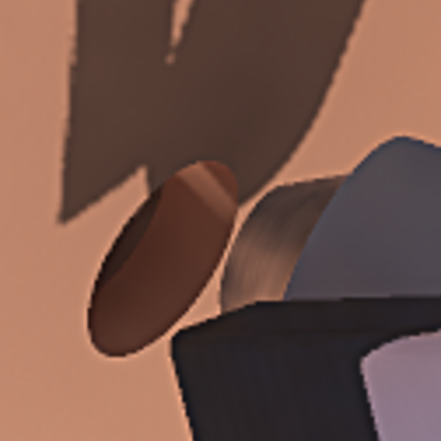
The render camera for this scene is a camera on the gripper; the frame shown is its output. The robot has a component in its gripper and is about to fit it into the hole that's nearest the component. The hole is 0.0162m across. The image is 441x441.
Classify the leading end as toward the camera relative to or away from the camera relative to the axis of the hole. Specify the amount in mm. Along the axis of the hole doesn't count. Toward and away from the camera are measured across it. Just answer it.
1.8 mm away
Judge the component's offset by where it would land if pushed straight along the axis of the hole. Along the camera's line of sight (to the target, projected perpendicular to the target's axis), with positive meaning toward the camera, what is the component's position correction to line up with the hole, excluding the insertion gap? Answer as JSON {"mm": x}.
{"mm": 1.8}
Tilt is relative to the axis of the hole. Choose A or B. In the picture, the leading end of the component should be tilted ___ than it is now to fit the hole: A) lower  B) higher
B
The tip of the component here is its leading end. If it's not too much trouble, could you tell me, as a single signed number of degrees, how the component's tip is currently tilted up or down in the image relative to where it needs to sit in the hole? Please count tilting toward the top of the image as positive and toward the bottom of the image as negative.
-9°
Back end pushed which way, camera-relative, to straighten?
Toward the camera.
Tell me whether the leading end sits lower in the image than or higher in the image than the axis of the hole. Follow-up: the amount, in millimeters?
3.9 mm higher
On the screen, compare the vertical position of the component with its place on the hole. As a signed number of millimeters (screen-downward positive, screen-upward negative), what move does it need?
+3.9 mm
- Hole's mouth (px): (164, 261)
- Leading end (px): (259, 254)
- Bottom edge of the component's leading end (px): (227, 321)
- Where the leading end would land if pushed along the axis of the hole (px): (203, 222)
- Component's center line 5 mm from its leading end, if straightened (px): (317, 287)
